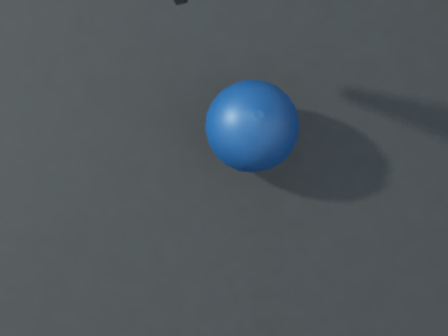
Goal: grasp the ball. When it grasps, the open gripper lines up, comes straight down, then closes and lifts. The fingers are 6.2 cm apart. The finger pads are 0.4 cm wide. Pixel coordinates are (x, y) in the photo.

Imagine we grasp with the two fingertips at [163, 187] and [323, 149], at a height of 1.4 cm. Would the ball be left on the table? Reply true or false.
true
